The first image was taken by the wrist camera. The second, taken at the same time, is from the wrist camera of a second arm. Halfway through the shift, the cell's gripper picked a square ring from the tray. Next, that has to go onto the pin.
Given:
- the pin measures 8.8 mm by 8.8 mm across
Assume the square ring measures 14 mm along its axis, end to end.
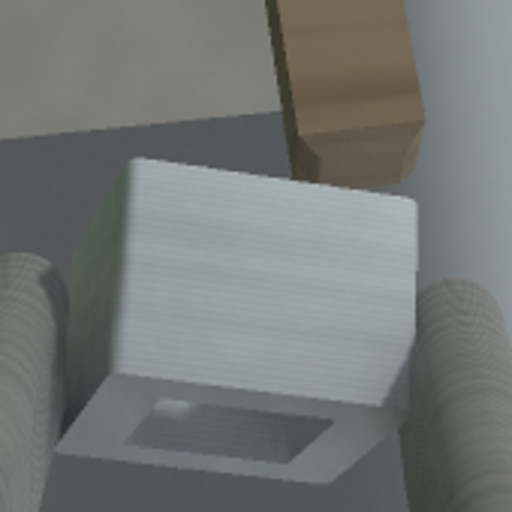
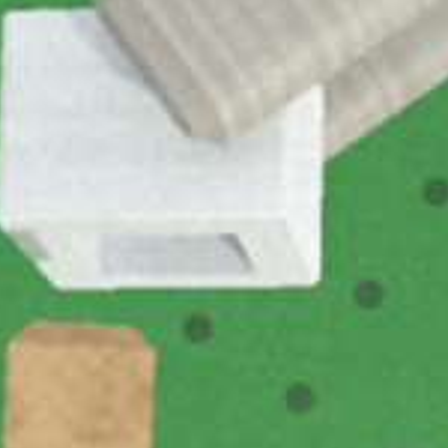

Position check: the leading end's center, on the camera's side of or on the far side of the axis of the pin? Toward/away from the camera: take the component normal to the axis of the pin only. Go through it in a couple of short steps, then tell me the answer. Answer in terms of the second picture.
The second picture: leading end at (164, 255), pin at (81, 324)
The first picture: leading end at (239, 227), pin at (361, 171)
Let g be the gap along the axis, d the offset away from the second picture's camera, and s the offset to the right in the second picture
s ≈ 5.1 mm
In the second picture it looks 4.9 mm out along the axis: 1.0 g - 0.02 d = 4.9
In the first picture it looks -8.6 mm across the axis (right is positive): -0.98 d + 0.18 s = -8.6
Solving: g = 5.1 mm, d = 9.7 mm
Answer: Far side
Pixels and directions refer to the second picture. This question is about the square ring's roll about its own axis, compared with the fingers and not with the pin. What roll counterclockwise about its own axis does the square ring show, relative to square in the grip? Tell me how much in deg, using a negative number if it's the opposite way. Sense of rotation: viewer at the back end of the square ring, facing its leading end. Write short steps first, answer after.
Across its leading end, its midline runs from (24, 256) to (306, 253)
Square in the fingers, that would run from (21, 248) to (305, 261)
So it's rolled about 14° clockwise
Answer: -14
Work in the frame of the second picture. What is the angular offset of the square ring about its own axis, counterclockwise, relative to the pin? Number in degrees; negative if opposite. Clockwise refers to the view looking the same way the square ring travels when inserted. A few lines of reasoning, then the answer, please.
Across its leading end, its midline runs from (24, 256) to (306, 253)
Matched to the pin, that would run from (21, 248) to (305, 261)
So it's rolled about 14° clockwise
Answer: -14
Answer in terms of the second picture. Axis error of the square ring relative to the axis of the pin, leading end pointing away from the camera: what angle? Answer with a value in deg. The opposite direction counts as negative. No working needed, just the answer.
-11
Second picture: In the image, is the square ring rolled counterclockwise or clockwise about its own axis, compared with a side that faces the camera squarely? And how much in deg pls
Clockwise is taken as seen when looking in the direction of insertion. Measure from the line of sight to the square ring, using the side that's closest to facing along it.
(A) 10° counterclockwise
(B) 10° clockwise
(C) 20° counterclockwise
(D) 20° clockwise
B
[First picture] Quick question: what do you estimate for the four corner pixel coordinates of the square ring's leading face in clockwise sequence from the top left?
(129, 154), (421, 197), (334, 290), (70, 254)
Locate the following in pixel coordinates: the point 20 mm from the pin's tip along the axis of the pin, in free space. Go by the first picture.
(409, 453)
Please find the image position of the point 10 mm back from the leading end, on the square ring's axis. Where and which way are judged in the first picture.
(230, 374)
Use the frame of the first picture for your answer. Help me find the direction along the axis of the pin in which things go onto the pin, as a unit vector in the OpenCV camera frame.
[-0.14, -0.87, 0.47]
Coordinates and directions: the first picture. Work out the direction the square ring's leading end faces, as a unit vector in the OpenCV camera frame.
[0.04, -0.88, 0.47]
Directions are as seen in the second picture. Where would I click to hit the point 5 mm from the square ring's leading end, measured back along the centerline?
(166, 182)
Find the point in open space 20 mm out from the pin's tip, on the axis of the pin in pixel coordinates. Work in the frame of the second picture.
(98, 1)
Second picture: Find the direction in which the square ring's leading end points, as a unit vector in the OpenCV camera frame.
[-0.03, 0.99, -0.17]
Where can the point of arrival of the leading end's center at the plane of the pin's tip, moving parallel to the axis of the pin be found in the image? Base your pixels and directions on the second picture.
(159, 332)
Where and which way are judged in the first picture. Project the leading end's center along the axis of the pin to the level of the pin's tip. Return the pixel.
(229, 156)
